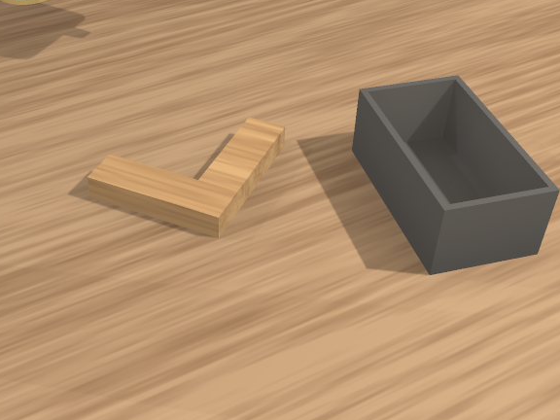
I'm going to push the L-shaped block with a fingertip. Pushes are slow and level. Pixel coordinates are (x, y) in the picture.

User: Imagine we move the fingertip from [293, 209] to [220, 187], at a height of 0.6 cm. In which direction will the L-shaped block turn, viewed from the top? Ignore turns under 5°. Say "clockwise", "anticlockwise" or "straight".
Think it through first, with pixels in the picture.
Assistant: In the picture, it goes mostly left.
The center of mass is at [200, 179].
The push's line passes through the center of mass.
Pushing left, through the center of mass, slides it with almost no turn.
Answer: straight
